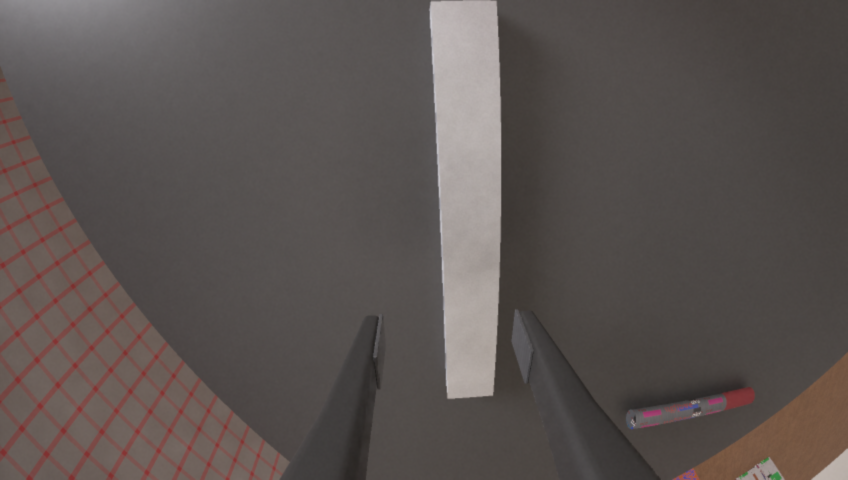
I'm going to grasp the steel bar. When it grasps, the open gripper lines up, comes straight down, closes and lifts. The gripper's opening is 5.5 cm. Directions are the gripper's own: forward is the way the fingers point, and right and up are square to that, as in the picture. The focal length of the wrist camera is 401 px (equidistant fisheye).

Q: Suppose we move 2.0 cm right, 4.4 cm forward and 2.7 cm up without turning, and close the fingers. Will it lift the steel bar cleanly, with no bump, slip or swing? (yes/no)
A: yes
